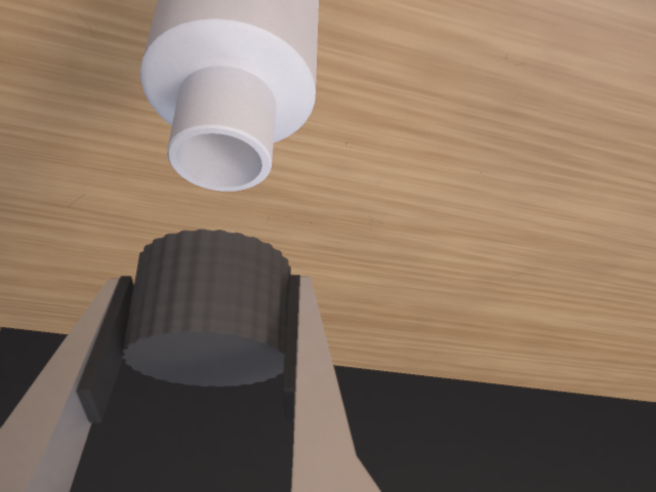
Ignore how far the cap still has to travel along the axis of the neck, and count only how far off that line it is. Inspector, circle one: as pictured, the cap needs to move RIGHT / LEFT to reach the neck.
Left
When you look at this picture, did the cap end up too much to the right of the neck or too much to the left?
right
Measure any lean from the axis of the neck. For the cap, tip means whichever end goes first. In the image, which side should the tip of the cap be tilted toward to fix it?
Right
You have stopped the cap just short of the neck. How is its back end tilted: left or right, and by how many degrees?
Right, 2°
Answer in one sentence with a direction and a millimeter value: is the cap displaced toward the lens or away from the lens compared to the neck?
It is displaced 1 mm away from the lens.
